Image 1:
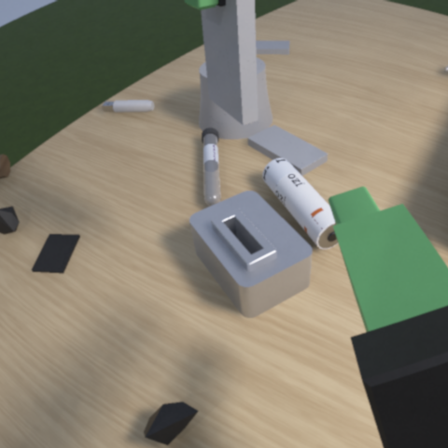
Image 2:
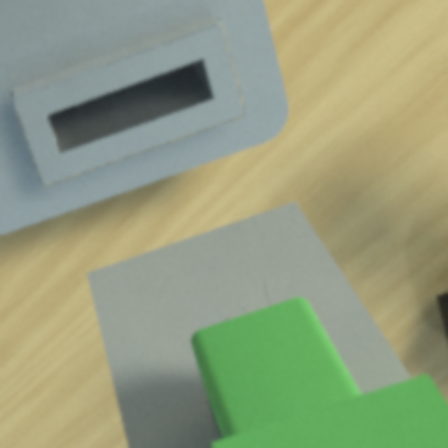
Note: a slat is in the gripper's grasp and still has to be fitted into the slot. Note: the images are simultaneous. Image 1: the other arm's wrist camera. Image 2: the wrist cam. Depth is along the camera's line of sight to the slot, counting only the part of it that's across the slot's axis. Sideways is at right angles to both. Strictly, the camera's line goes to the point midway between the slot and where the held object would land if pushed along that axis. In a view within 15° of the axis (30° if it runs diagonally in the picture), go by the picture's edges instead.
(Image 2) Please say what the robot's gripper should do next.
It's lined up and straight, so slide it straight in.
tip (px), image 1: [232, 109]
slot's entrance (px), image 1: [242, 234]
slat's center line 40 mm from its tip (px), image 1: [226, 15]
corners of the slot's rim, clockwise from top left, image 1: [222, 221], [234, 215], [263, 248], [251, 254]
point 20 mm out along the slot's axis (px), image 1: [239, 204]
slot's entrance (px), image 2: [130, 107]
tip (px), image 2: [196, 259]
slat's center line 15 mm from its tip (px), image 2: [216, 306]
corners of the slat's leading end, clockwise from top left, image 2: [86, 272], [294, 200], [306, 247], [101, 316]
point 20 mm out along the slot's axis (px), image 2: [144, 141]
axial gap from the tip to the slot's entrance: 71.8 mm
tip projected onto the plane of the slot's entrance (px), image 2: [131, 107]
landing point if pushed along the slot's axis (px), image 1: [242, 234]
